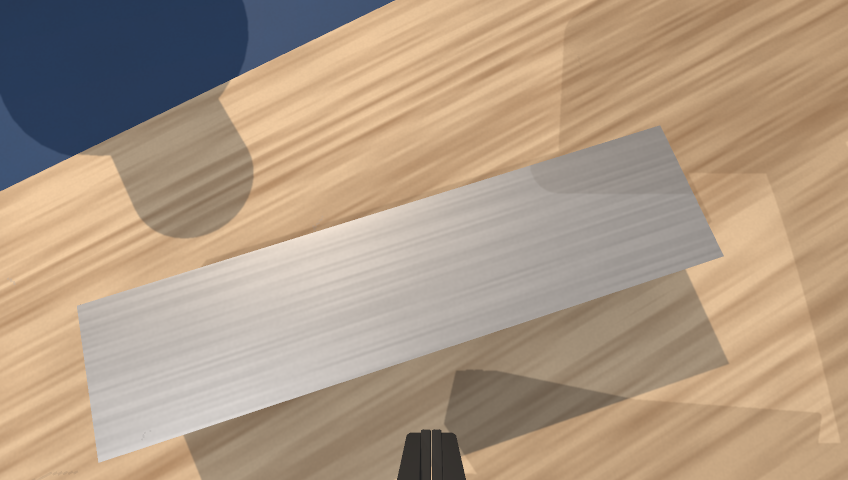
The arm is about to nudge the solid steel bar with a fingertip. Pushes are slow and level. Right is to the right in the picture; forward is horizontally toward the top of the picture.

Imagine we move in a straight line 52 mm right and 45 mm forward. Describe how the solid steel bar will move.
It slides, and turns counterclockwise by about 10° (seen from above).
